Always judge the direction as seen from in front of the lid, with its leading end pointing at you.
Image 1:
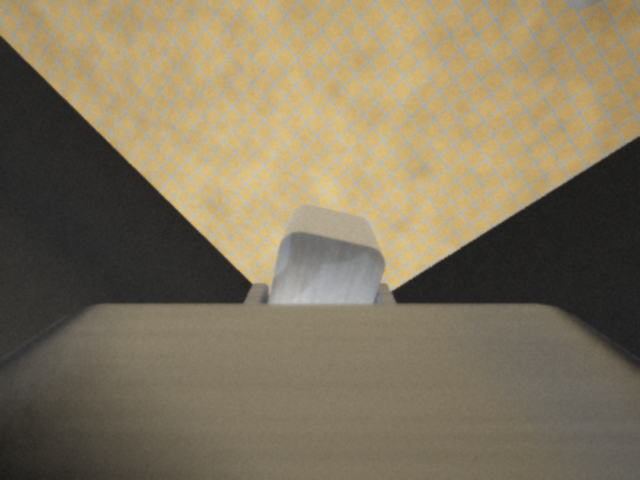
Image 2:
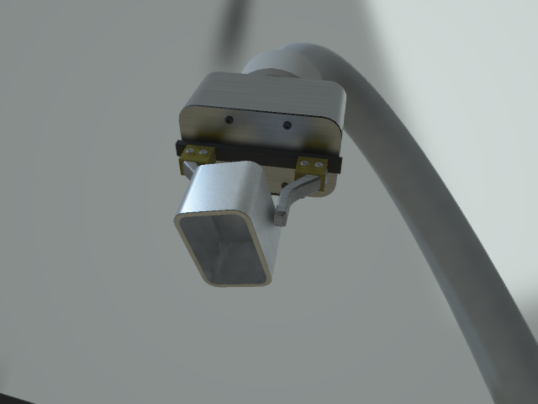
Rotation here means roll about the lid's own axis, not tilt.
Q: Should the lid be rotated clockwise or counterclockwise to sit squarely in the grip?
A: clockwise
